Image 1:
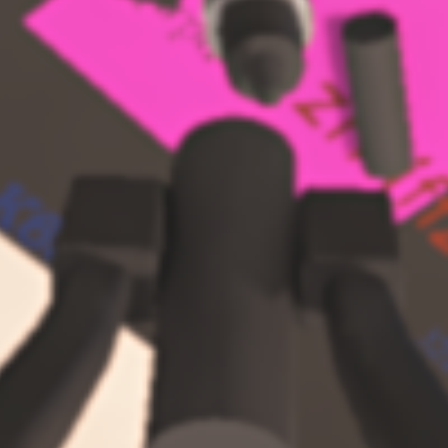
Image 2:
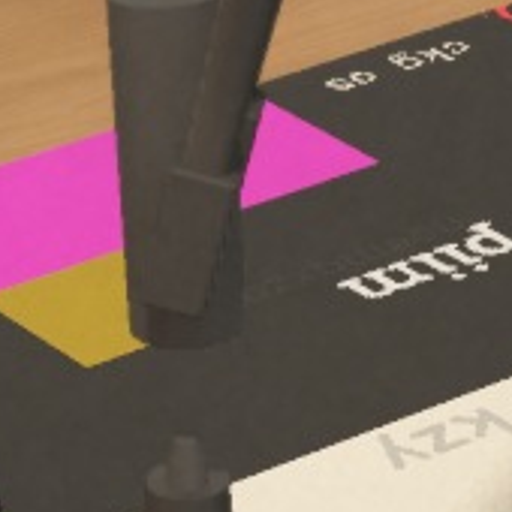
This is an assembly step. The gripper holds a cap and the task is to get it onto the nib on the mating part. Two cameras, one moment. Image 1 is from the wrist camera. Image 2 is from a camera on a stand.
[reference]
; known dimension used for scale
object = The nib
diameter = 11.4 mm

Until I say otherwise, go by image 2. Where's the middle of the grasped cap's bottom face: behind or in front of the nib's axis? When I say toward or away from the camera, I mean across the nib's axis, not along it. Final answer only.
Behind

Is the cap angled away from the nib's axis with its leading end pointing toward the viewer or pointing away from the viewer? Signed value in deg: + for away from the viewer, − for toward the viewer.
-6.1

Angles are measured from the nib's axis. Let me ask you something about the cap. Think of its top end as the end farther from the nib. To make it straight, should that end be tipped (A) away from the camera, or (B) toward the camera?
B

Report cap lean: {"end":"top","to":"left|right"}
{"end":"top","to":"left"}

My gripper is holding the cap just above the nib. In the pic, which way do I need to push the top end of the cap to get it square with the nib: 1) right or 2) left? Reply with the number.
1
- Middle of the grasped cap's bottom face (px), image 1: (235, 161)
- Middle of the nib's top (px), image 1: (269, 97)
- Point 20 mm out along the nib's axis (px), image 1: (284, 202)
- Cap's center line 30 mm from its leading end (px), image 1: (224, 361)
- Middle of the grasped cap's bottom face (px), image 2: (189, 328)
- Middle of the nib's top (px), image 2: (186, 436)
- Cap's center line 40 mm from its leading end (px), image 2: (167, 14)
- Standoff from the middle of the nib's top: 12.3 mm
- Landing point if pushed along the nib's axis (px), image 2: (190, 417)
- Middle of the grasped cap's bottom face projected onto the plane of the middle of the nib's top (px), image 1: (228, 98)
